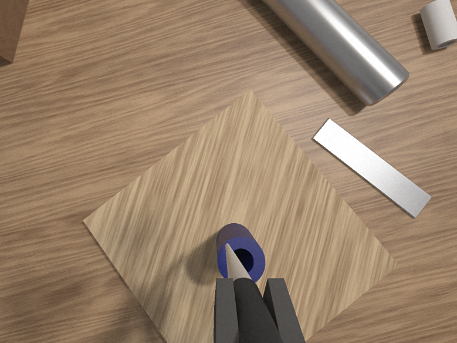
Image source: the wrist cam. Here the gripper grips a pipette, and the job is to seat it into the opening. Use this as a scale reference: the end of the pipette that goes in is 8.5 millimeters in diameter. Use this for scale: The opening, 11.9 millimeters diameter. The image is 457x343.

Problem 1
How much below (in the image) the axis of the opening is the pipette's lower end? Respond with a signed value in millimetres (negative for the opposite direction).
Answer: -9.7
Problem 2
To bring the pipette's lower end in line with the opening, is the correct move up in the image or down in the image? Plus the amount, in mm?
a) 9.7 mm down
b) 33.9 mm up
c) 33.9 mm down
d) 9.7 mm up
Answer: a
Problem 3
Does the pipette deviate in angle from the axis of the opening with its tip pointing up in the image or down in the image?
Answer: up
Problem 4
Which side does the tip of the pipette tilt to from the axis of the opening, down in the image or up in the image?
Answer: up
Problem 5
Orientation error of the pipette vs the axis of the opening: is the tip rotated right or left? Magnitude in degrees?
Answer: left, 4°
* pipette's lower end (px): [227, 245]
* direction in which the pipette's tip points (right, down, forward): [0.00, 0.02, 1.00]
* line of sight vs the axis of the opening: 15°
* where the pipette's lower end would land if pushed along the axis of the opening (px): [226, 240]
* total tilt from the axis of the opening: 7°
